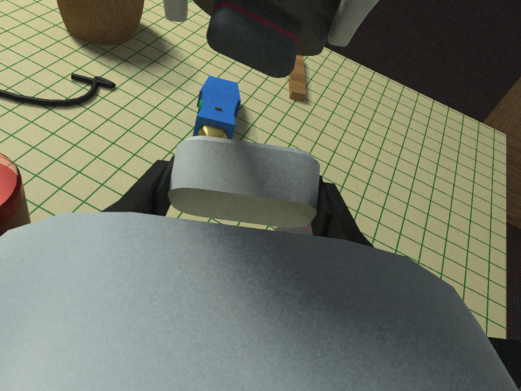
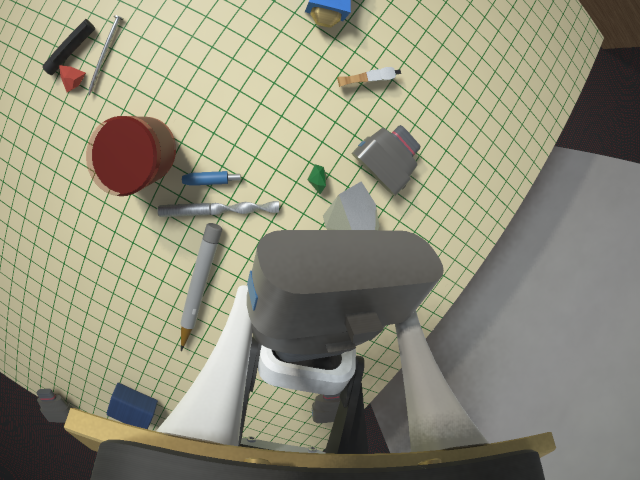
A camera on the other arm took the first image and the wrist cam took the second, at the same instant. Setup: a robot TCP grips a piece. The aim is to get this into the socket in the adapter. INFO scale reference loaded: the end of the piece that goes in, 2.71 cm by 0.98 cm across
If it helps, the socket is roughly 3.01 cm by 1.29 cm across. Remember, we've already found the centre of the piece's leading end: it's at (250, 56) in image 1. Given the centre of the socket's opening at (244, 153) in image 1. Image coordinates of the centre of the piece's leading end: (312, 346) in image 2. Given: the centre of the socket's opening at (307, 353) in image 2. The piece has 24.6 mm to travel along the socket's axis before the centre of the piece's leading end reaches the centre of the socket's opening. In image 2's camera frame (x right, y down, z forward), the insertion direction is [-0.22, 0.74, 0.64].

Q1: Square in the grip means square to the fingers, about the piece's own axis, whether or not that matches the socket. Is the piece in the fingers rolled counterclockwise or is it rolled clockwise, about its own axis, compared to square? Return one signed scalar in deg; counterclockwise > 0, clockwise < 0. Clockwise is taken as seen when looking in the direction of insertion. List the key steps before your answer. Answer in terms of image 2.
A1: Across its tip, its midline runs from (276, 351) to (345, 341)
Square in the fingers, that would run from (275, 340) to (347, 351)
So it's rolled about 18° counterclockwise
So: 18
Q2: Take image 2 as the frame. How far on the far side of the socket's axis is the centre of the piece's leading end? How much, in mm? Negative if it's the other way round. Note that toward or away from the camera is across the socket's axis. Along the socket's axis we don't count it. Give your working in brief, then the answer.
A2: Image 2: tip at (312, 346), socket at (307, 353)
Image 1: tip at (250, 56), socket at (244, 153)
Let g be the gap along the axis, d the offset away from image 2's camera, and s the offset to the right in image 2
s ≈ 0.8 mm
In image 2 it looks 2.7 mm out along the axis: 0.52 g + 0.85 d = 2.7
In image 1 it looks 27.3 mm out along the axis: 0.91 g - 0.4 d + 0.1 s = 27.3
Solving: g = 24.7 mm, d = -11.9 mm
So: -11.9
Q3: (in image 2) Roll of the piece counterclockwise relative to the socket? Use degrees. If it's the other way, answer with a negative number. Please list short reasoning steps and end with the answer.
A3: Across its tip, its midline runs from (276, 351) to (345, 341)
Matched to the socket, that would run from (275, 338) to (347, 354)
So it's rolled about 23° counterclockwise
So: 23
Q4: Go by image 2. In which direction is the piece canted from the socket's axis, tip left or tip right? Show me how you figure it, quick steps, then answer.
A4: Tip at (312, 346)
30 mm back along its center line: (341, 294)
If it were straight, that would be at (334, 291)
The difference has a component of 7.1 px right
At about 3.64 px/mm, that's 7.1 / 3.64 = 2.0 mm
Its rear end leans asin(2.0 / 30) = 4° that way, so its tip points left
So: Left
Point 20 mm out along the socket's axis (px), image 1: (252, 94)
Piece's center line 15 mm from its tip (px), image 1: (259, 14)
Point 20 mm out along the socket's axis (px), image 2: (317, 327)
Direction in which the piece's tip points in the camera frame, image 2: [-0.28, 0.71, 0.64]
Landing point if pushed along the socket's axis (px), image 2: (299, 377)
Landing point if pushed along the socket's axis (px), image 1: (239, 134)
